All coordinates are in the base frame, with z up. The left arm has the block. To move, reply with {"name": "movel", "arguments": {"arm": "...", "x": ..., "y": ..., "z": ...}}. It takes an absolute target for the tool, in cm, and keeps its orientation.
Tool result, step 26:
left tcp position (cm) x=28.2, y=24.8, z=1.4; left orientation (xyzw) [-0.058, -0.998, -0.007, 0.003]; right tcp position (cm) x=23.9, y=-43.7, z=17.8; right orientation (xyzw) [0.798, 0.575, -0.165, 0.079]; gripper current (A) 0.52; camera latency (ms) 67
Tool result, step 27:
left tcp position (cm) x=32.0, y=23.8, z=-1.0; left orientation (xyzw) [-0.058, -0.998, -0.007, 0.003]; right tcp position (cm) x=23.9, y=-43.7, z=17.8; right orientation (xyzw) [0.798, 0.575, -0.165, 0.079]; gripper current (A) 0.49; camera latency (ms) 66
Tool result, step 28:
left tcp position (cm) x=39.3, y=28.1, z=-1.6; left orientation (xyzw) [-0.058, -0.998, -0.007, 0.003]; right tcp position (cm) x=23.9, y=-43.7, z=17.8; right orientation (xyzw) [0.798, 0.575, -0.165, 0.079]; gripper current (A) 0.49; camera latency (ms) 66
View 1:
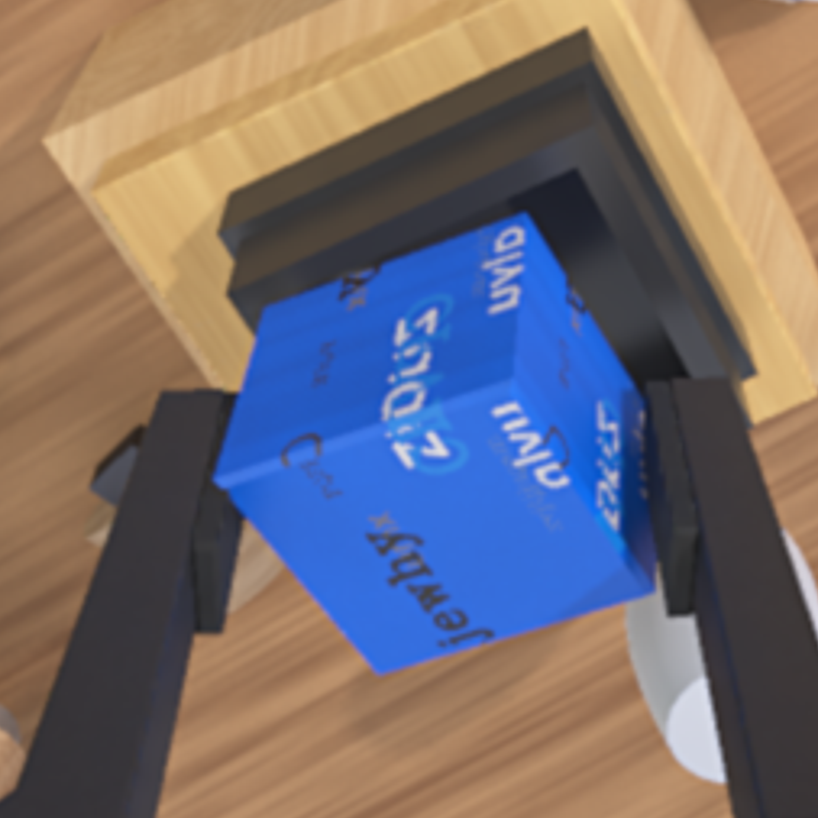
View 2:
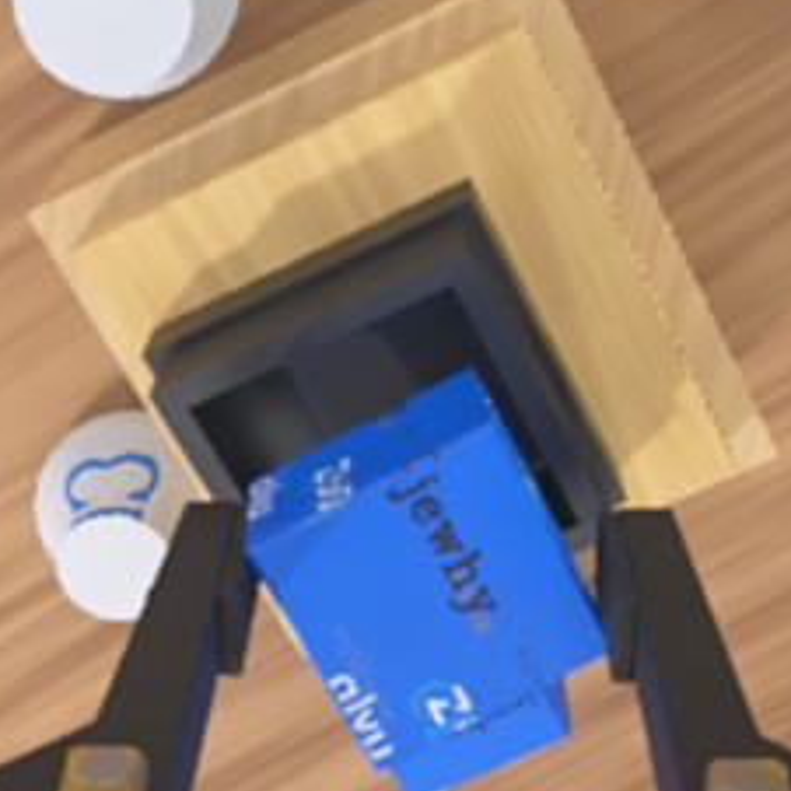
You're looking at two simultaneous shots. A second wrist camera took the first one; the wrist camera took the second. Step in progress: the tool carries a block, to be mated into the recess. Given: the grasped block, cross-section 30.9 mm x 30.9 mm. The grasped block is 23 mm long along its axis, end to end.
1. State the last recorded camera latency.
66 ms

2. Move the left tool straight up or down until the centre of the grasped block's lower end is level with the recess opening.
{"name": "movel", "arguments": {"arm": "left", "x": 39.3, "y": 28.1, "z": -2.2}}

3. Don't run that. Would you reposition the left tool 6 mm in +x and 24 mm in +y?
{"name": "movel", "arguments": {"arm": "left", "x": 39.9, "y": 30.5, "z": -1.6}}
